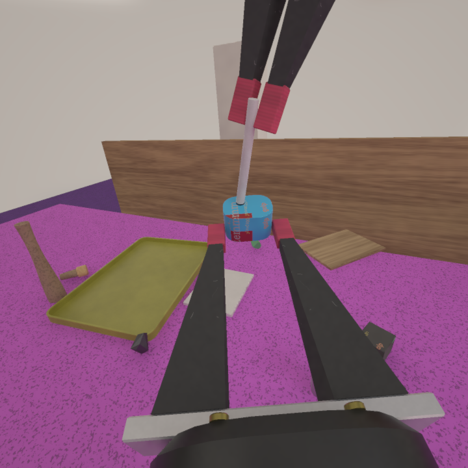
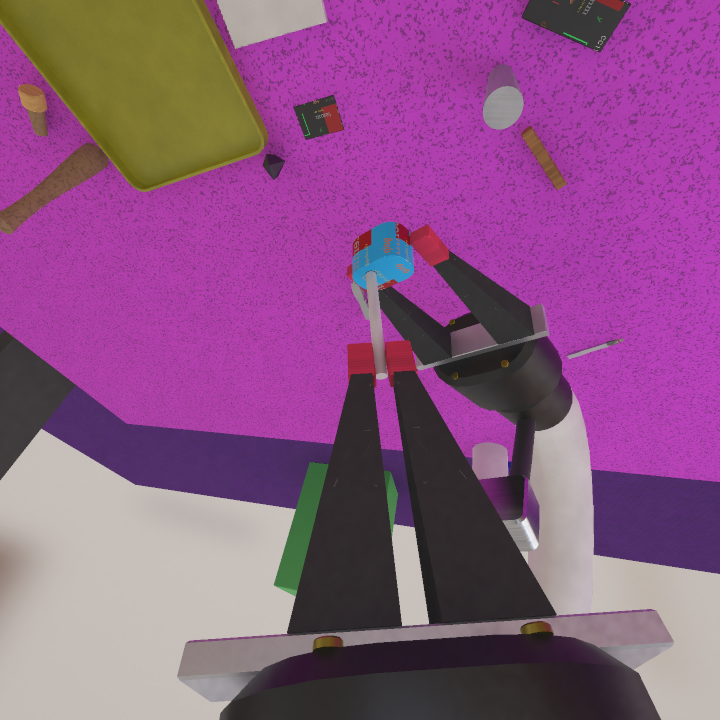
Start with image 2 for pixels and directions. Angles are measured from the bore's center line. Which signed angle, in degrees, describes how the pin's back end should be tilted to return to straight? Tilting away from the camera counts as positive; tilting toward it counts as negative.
+10°

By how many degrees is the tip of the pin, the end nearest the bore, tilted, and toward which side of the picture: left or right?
3° to the left

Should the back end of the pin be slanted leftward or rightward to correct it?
It should be slanted leftward.

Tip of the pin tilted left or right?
Left
